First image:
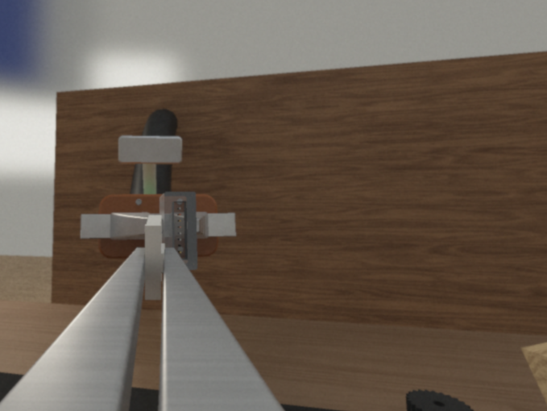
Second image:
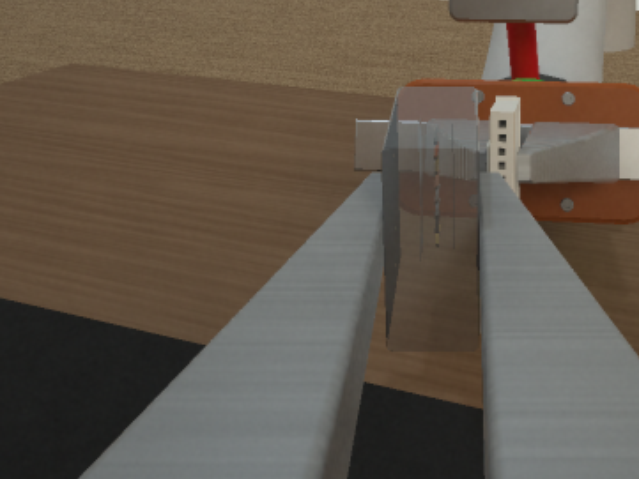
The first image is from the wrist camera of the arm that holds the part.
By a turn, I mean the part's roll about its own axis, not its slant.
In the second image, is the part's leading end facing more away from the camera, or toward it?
toward

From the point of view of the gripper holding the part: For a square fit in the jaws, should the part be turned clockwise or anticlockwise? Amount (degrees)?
0°

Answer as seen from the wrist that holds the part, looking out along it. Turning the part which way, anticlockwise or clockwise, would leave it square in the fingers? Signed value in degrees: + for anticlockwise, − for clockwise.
0

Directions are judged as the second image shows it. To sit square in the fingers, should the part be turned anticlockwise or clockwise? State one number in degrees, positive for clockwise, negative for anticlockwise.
0
